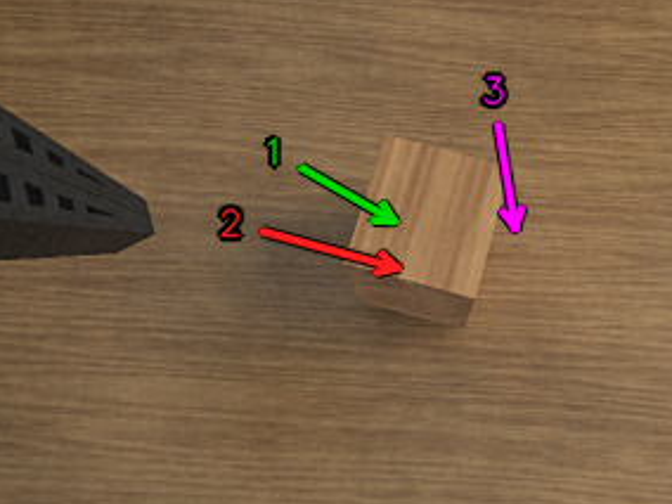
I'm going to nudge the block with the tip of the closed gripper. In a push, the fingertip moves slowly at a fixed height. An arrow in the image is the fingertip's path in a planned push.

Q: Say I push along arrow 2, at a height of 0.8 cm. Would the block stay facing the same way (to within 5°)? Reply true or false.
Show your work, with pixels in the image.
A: The push goes from (263, 231) to (397, 268).
In the image, it goes mostly right.
The center of mass is at (428, 240). Projected to the push's height, it's at (427, 256).
The push's line passes below the center of mass.
Pushing right, below the center of mass, turns it counterclockwise.
Answer: false
